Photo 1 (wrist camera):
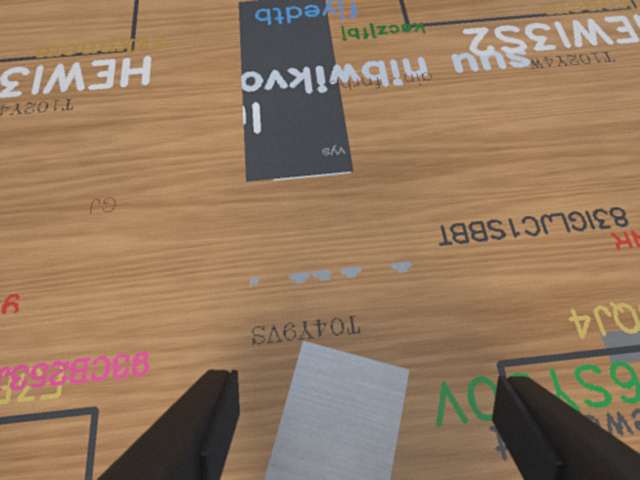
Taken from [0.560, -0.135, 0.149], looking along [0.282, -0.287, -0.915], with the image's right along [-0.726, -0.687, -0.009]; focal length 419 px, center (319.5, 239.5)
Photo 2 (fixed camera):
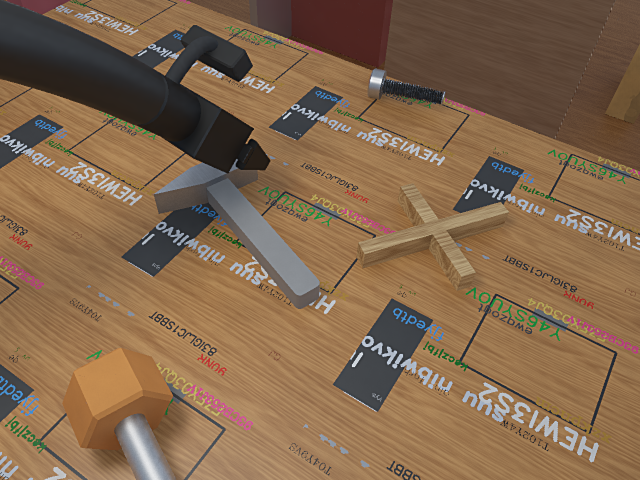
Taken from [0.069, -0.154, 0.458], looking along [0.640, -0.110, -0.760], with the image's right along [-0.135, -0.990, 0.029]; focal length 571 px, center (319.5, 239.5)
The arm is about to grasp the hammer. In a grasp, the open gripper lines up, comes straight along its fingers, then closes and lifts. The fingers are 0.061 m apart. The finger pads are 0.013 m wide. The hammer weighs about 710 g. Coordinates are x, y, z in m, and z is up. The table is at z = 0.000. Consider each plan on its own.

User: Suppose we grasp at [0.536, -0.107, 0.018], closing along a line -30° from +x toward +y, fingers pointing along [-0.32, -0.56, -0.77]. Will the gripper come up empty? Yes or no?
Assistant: Yes

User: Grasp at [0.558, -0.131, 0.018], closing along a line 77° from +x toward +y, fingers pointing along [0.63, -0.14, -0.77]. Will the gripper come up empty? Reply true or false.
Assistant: true
